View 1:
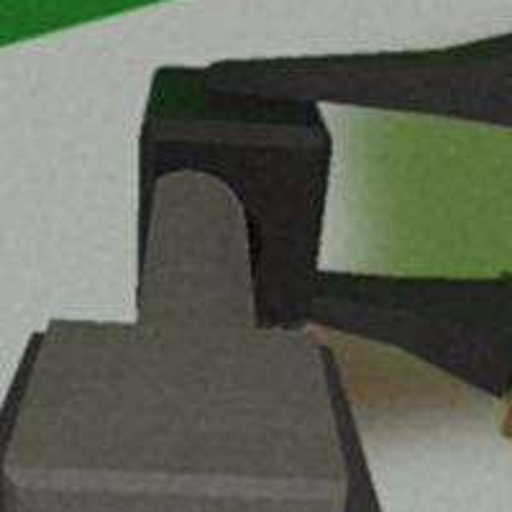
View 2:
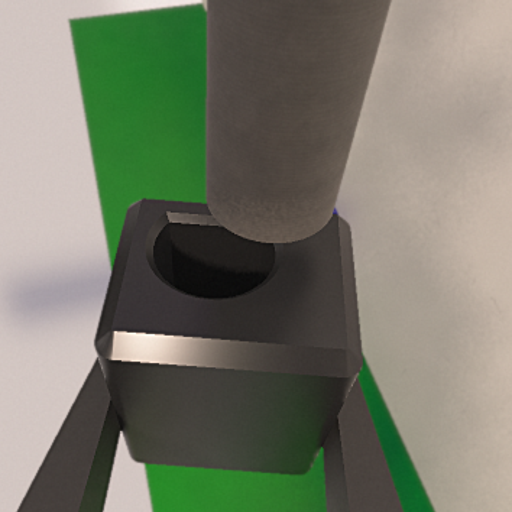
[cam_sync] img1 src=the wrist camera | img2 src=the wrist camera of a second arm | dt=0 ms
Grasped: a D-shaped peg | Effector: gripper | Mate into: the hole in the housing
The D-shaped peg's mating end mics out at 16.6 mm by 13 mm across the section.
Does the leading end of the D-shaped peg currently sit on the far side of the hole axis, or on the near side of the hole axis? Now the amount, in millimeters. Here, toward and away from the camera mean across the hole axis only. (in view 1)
Near side, 7 mm
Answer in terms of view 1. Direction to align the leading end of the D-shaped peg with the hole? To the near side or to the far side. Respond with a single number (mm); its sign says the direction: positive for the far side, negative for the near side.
7
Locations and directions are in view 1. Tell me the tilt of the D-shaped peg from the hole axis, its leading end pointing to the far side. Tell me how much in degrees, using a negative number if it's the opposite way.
0
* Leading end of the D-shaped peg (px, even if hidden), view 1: [188, 224]
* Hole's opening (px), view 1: [206, 253]
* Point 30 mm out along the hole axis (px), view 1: [206, 348]
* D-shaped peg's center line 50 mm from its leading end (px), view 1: [179, 413]
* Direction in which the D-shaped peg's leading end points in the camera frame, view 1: [0.00, -0.52, 0.86]
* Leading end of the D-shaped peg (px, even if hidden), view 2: [269, 202]
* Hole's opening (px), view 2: [214, 245]
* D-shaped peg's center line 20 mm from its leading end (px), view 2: [291, 41]
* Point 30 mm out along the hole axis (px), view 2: [221, 1]
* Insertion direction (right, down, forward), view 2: [-0.05, 0.55, 0.84]
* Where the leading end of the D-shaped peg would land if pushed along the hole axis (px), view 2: [265, 233]
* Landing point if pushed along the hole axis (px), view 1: [188, 210]
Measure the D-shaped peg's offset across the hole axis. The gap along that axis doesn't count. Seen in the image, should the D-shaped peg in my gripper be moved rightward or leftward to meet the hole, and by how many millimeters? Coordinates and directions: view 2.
Leftward, 7 mm
